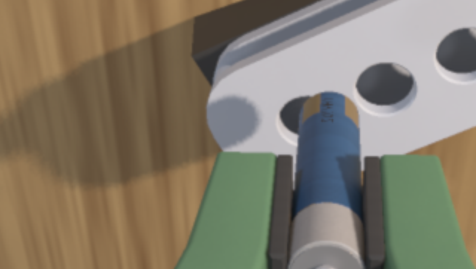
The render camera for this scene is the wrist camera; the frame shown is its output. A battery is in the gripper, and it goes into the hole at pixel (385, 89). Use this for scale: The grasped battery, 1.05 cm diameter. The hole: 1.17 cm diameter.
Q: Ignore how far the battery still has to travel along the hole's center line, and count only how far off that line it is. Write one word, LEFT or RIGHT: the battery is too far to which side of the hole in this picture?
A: LEFT
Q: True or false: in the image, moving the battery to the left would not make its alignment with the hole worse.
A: False
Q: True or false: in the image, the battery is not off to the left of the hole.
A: False
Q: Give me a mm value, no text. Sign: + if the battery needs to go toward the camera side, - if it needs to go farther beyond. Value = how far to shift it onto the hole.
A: -5
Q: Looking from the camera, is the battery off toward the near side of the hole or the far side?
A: Near side
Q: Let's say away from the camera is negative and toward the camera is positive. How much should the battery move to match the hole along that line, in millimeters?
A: -5 mm
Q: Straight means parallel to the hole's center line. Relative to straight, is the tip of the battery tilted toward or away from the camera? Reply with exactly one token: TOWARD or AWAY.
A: AWAY
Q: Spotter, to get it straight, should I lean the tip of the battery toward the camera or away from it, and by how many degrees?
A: Toward the camera, 4.7°
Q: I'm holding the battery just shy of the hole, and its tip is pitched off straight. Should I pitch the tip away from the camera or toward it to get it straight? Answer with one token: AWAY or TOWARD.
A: TOWARD
